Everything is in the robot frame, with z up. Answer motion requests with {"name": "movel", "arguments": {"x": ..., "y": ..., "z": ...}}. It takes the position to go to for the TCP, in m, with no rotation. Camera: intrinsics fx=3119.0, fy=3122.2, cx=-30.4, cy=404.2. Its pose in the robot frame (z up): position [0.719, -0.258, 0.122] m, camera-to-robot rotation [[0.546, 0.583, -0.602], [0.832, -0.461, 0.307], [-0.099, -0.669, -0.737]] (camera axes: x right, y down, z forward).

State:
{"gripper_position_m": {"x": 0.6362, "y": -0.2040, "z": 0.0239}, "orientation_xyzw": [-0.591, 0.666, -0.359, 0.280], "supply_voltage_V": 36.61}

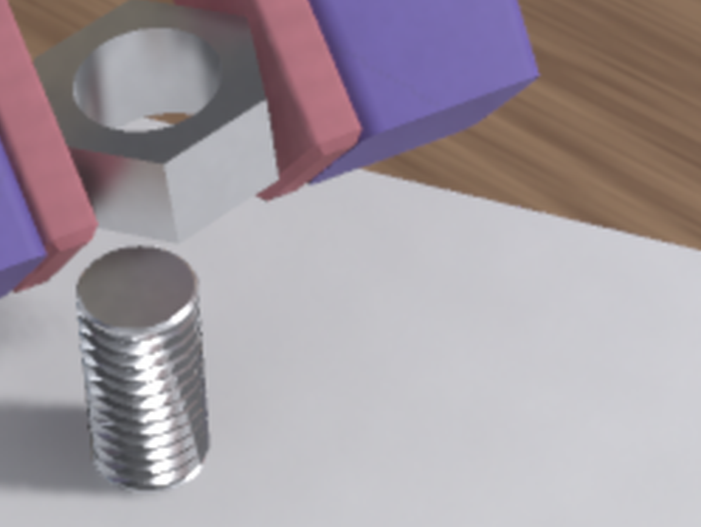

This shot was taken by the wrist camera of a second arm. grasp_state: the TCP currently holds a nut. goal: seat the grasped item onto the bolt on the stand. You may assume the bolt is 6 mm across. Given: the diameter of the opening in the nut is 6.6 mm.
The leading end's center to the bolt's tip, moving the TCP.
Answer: {"name": "movel", "arguments": {"x": 0.6345, "y": -0.2049, "z": 0.0153}}
